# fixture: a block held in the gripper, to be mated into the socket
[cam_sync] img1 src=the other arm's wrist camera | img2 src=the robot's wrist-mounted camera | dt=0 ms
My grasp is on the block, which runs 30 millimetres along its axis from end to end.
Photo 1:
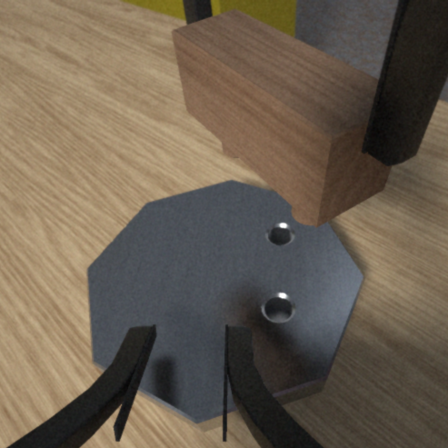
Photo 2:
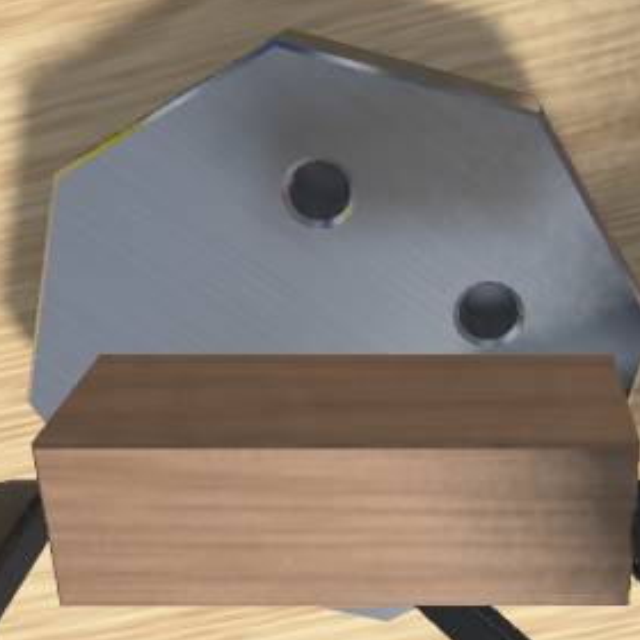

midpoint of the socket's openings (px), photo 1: (279, 268)
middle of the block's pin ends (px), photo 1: (270, 178)
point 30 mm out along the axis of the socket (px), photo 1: (282, 207)
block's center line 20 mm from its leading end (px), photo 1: (271, 106)
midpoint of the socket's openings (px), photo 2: (405, 255)
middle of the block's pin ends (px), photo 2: (367, 386)
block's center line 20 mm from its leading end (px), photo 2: (351, 473)
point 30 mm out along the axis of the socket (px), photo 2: (393, 333)
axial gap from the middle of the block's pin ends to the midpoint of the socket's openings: 40.1 mm
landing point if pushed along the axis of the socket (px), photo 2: (390, 270)
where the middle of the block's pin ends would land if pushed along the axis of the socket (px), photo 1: (269, 266)
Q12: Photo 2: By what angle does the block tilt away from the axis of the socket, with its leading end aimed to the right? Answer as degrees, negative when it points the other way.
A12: 0
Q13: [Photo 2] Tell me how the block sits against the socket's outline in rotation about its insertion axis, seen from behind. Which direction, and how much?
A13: Counterclockwise, 38 degrees
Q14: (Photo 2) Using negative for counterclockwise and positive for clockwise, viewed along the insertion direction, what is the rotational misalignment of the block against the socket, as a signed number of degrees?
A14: -38°
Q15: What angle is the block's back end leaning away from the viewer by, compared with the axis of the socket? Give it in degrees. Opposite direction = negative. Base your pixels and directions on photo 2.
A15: 0
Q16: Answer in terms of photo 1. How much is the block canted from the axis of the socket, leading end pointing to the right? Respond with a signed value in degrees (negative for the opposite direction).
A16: 0
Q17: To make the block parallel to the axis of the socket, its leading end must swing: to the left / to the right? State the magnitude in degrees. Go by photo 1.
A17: 0°
